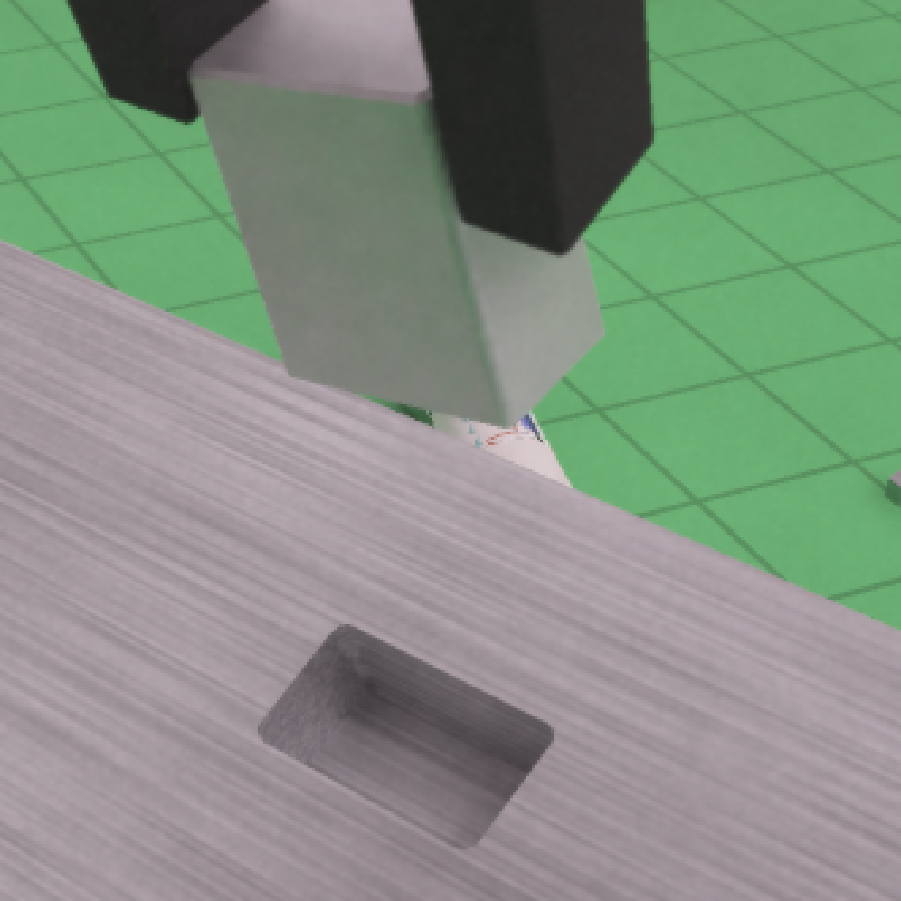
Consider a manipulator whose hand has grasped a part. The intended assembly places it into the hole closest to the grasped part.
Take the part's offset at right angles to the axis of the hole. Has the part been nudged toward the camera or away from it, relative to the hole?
Away from it
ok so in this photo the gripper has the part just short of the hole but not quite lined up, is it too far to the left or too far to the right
too far to the right
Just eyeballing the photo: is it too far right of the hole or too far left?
It's too far right.
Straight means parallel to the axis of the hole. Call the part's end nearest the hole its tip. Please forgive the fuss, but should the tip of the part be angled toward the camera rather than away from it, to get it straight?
No
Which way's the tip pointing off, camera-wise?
Toward the camera.
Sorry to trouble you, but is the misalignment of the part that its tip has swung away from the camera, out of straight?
No
